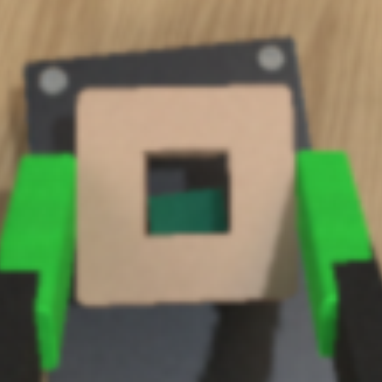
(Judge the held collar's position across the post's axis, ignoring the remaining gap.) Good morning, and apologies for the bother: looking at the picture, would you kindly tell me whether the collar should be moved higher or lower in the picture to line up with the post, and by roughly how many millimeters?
Lower, by 5 mm
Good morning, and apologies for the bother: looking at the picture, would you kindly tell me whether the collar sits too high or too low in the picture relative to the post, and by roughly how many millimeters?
Too high, by 5 mm
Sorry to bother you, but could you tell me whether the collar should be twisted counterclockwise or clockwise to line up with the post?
Counterclockwise
